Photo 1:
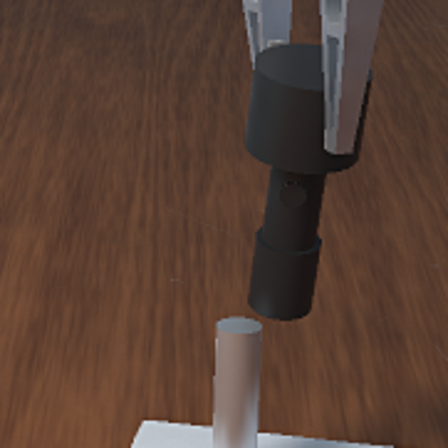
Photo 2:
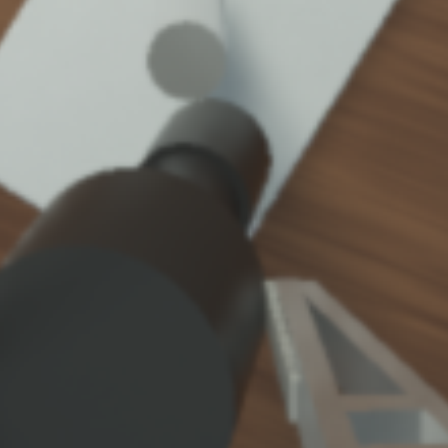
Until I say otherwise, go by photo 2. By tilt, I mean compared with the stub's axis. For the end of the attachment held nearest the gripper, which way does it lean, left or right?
left
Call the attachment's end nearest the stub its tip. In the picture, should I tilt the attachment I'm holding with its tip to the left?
Yes
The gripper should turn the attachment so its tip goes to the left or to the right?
So the tip goes to the left.
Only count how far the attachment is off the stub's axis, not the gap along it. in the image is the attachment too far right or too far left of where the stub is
too far right
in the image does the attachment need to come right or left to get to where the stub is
left
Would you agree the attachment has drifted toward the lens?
No
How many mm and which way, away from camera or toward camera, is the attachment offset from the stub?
13 mm away from the camera.
